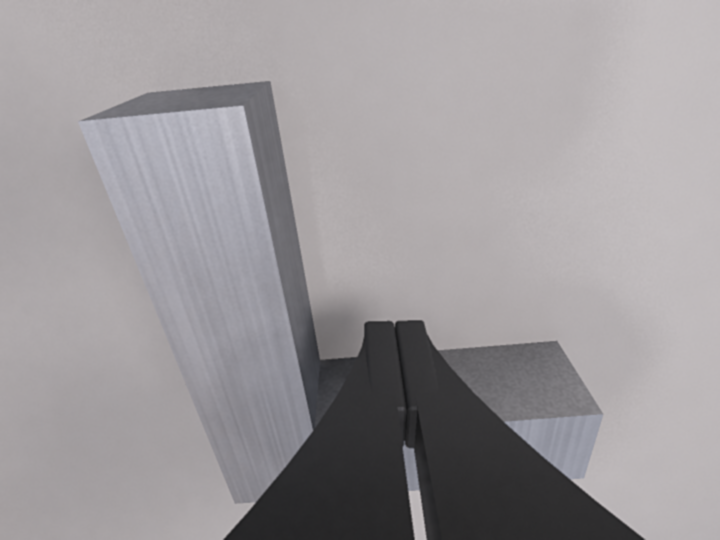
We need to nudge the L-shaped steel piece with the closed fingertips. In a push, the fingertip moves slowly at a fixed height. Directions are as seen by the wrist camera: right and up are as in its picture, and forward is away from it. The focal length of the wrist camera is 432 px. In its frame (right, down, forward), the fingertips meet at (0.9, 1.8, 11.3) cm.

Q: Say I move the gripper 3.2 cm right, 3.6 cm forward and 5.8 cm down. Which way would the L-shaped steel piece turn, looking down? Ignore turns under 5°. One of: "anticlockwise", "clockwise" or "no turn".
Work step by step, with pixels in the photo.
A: The push goes from (393, 339) to (477, 490).
In the photo, it goes mostly down.
The center of mass is at (337, 364). Projected to the push's height, it's at (336, 386).
The push's line passes right of the center of mass.
Pushing down, right of the center of mass, turns it clockwise.
Answer: clockwise
